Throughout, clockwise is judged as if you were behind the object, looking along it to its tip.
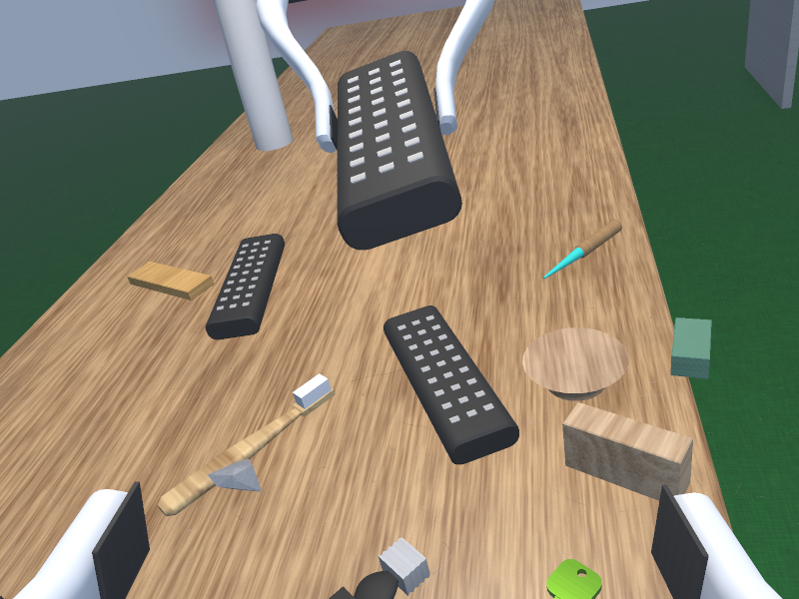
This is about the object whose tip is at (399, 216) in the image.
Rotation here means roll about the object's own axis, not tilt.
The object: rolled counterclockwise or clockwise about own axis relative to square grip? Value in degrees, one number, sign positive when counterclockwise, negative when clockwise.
-9.4
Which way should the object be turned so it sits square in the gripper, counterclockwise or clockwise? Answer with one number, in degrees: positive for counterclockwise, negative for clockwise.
+9.4
